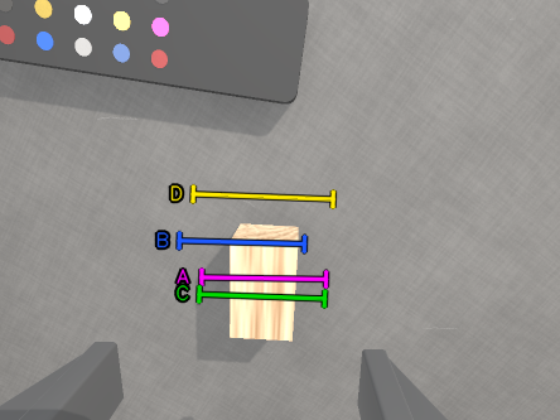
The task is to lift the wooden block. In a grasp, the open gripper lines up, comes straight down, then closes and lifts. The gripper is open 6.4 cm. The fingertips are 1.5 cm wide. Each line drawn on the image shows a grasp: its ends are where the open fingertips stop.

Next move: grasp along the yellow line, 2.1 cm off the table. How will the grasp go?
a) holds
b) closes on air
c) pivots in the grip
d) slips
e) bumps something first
b
